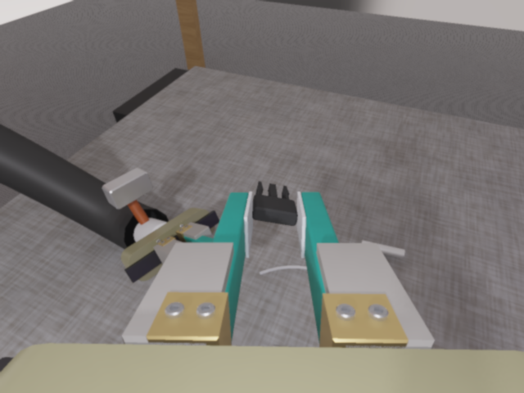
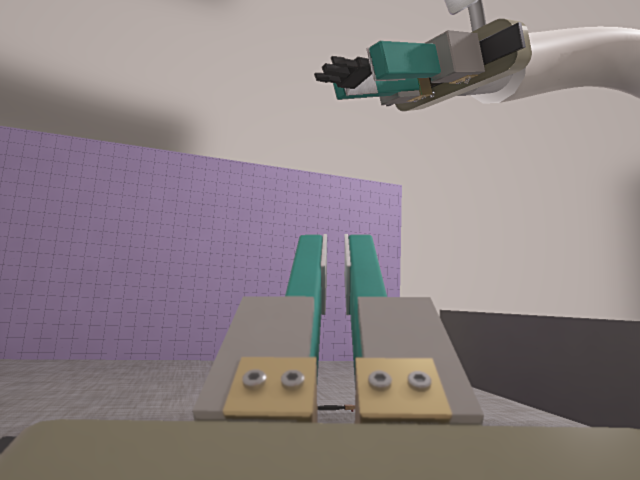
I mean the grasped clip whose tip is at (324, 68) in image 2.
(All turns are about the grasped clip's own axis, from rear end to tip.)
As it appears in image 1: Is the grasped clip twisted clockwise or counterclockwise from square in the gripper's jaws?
Clockwise
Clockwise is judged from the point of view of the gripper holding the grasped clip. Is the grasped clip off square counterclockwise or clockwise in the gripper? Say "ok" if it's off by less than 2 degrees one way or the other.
Clockwise
